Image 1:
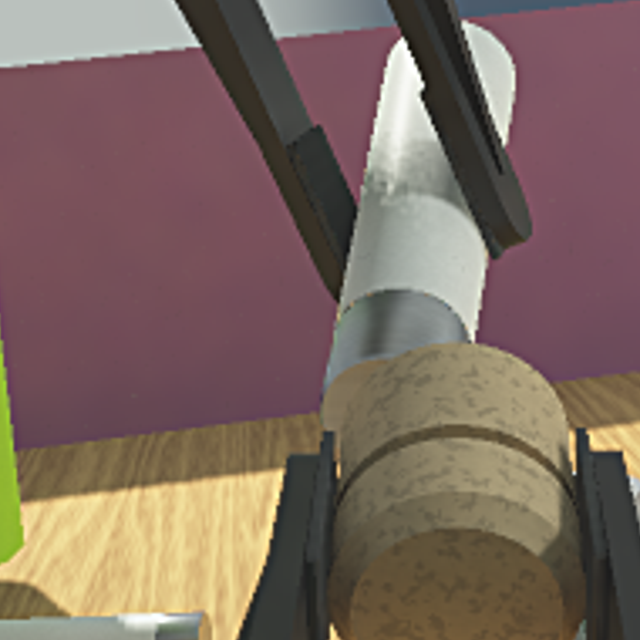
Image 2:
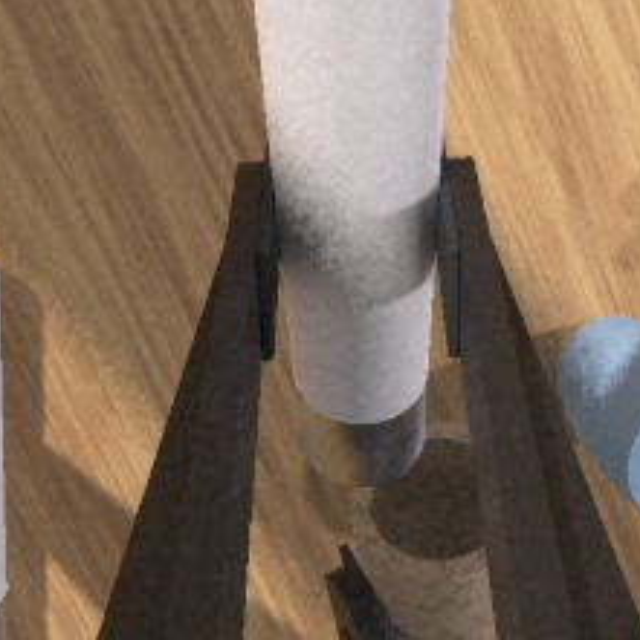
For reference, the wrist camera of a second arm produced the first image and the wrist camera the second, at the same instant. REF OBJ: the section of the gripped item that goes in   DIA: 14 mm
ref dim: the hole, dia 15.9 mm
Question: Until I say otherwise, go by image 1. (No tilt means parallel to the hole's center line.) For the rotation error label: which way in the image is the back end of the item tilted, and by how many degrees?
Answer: Right, 5°

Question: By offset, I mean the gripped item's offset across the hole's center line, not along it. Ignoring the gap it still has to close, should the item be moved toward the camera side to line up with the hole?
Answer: Yes

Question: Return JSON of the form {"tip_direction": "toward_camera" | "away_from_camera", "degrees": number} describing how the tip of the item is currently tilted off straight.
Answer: {"tip_direction": "away_from_camera", "degrees": 3}
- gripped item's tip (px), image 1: (389, 415)
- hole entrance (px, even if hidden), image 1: (454, 440)
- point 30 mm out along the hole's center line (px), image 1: (452, 279)
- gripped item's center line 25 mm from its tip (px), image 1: (414, 280)
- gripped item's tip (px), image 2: (361, 435)
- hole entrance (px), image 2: (437, 496)
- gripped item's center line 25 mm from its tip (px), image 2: (358, 285)
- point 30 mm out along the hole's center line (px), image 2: (414, 325)
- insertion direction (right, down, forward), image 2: [0.14, 0.80, 0.59]
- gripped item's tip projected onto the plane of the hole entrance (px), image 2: (371, 491)
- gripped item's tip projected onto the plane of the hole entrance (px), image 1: (386, 480)

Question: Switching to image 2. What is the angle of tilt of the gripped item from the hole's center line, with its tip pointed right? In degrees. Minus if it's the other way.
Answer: -5

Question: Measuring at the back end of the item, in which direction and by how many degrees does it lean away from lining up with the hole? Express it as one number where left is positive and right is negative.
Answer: -5°
